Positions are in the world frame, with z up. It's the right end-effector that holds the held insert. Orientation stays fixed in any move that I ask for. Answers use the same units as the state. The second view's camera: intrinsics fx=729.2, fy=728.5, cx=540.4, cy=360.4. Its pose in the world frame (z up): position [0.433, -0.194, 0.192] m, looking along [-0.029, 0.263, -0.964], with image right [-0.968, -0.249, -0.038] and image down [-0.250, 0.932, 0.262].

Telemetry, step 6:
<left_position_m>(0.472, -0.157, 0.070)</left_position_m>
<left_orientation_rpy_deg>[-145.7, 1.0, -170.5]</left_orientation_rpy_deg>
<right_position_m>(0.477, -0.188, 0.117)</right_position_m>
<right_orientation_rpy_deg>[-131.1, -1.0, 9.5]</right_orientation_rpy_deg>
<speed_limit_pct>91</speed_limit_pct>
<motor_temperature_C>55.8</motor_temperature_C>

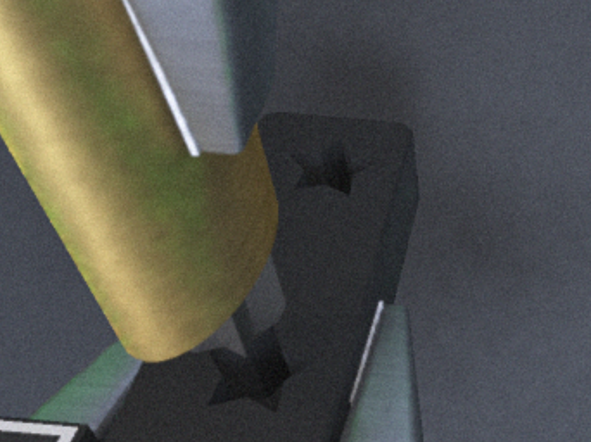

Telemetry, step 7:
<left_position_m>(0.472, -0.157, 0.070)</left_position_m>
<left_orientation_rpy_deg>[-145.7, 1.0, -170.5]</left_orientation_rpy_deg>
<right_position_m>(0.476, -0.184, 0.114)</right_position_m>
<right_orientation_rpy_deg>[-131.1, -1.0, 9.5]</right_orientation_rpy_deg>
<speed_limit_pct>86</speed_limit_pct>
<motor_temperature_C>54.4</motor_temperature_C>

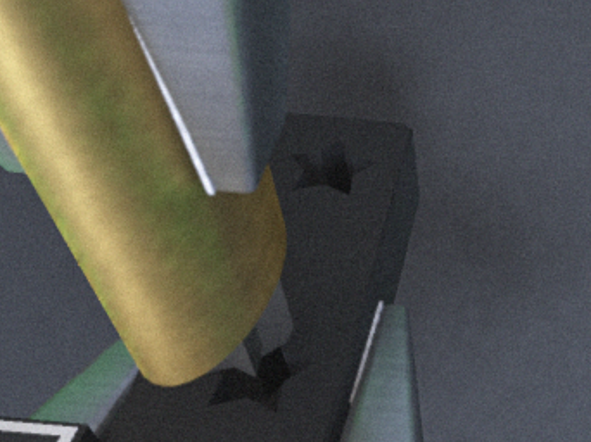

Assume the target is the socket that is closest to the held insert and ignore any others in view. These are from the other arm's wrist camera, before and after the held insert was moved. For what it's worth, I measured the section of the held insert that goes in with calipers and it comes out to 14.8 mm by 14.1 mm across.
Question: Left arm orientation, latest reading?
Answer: [-145.7, 1.0, -170.5]

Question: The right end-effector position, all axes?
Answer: (0.476, -0.184, 0.114)

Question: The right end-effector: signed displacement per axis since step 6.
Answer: (-0.001, 0.004, -0.003)
